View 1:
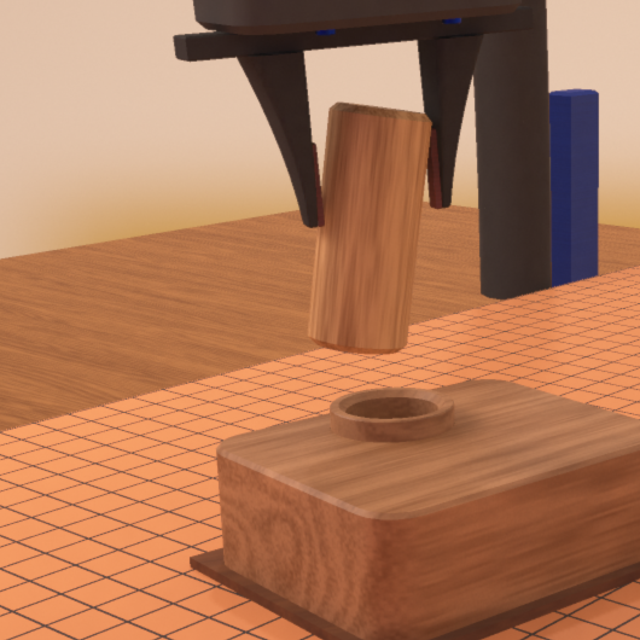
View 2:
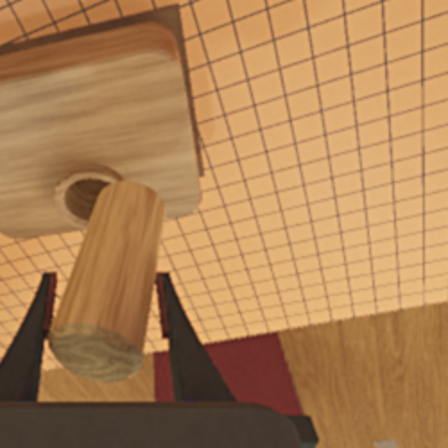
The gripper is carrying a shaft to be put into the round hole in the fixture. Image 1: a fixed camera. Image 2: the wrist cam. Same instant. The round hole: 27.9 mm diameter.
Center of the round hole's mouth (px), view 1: (392, 403)
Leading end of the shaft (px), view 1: (356, 345)
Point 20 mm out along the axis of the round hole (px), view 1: (389, 338)
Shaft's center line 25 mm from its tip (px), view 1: (365, 256)
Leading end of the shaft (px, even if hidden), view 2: (131, 205)
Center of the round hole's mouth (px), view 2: (92, 203)
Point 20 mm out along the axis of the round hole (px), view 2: (88, 233)
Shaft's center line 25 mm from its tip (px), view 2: (119, 251)
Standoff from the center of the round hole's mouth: 24.7 mm
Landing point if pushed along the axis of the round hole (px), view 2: (132, 168)
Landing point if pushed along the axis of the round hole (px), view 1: (360, 431)
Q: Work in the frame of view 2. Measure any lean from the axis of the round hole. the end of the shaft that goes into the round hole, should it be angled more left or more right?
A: left
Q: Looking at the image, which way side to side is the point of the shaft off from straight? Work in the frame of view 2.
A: Right
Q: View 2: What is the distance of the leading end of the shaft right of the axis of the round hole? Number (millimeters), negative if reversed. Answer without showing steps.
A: 17.3
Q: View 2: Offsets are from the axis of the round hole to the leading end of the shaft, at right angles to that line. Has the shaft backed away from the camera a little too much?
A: No
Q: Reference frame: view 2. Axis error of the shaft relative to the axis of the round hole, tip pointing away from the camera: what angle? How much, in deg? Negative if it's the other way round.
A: -1.1
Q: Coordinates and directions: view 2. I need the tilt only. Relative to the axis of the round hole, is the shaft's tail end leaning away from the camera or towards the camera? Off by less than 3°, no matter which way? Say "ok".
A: ok
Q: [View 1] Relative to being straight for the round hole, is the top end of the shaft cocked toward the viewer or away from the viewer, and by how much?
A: Away from the viewer, 3.9°
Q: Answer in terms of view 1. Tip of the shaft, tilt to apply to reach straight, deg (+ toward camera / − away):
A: -3.9°
